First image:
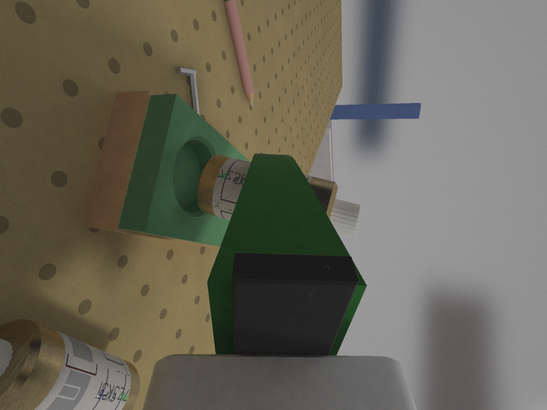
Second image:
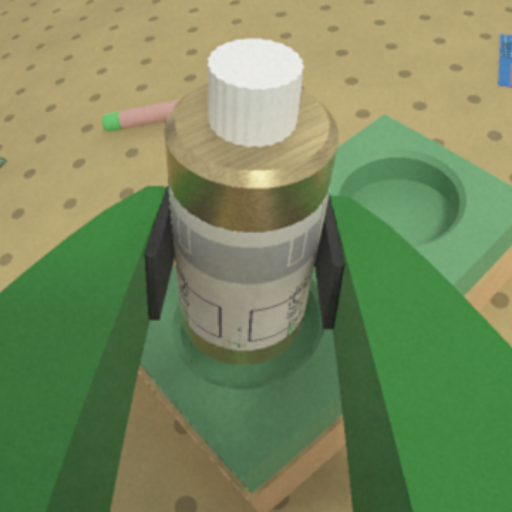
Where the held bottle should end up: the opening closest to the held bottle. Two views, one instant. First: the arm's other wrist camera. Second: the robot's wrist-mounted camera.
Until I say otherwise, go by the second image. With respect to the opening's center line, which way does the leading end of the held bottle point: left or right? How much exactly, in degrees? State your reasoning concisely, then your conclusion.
Leading end at (241, 315)
50 mm back along its center line: (249, 179)
If it were straight, that would be at (196, 182)
The difference has a component of 50.2 px right
At about 5.03 px/mm, that's 50.2 / 5.03 = 10.0 mm
Its back end leans asin(10.0 / 50) = 12° that way, so its leading end points left
Final answer: Left, 12°
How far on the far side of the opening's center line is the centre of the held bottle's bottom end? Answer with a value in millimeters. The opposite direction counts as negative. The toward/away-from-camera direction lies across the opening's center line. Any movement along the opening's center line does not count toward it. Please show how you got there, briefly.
The second image: leading end at (241, 315), opening at (247, 318)
The first image: leading end at (209, 183), opening at (199, 177)
Let g be the gap along the axis, d the offset away from the second image's camera, and s the offset to the right in the second image
s ≈ -1.3 mm
In the second image it looks 1.1 mm out along the axis: 0.55 g + 0.83 d + 0.01 s = 1.1
In the first image it looks 5.6 mm out along the axis: 0.83 g + 0.35 d + 0.43 s = 5.6
Solving: g = 9.5 mm, d = -5.0 mm
Final answer: -5.0
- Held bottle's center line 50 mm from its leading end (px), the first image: (300, 206)
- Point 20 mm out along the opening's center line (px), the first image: (231, 179)
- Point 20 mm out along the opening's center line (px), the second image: (234, 277)
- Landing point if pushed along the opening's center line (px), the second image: (248, 333)
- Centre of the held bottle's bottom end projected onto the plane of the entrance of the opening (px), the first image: (194, 182)
